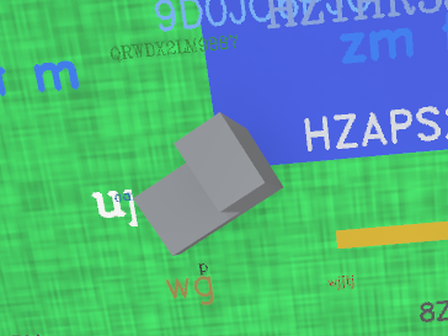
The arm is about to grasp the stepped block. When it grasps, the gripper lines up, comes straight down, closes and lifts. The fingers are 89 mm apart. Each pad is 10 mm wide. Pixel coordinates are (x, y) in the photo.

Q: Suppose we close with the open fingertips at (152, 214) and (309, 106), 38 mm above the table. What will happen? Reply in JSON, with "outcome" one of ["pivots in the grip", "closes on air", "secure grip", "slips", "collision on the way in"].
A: {"outcome": "secure grip"}
